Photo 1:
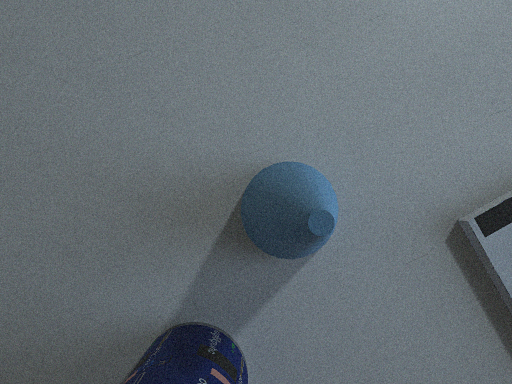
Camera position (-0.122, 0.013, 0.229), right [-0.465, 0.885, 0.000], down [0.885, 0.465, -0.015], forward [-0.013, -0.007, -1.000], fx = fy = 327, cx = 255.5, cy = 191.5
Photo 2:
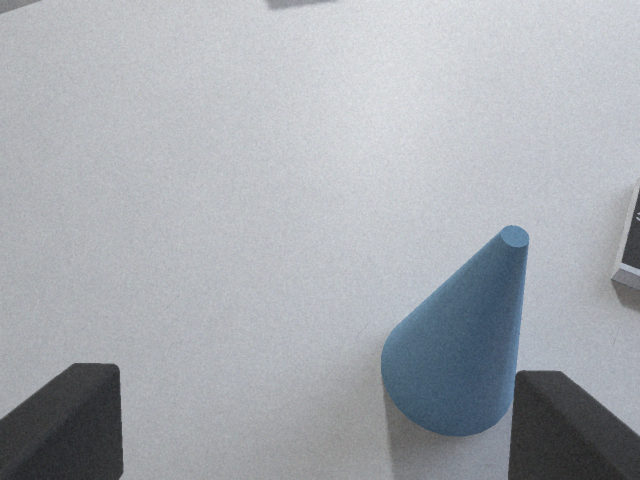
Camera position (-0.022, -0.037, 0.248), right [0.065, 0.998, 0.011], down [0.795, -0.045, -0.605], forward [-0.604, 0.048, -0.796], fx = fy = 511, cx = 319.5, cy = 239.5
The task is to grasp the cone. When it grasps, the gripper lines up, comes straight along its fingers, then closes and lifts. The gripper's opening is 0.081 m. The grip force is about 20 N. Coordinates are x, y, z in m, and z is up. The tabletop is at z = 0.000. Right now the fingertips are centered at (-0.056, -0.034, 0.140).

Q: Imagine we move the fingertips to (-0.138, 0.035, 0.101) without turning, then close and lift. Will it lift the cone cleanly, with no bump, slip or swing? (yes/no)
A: yes

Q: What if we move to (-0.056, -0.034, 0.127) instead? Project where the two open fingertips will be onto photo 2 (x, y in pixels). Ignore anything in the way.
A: (139, 439) and (492, 445)

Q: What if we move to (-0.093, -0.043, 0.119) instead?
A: (136, 317) and (421, 322)

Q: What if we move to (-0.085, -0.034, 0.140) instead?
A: (141, 302) and (475, 308)

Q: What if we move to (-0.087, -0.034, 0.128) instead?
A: (155, 319) and (463, 324)

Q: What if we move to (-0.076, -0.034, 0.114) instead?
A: (163, 380) and (460, 385)
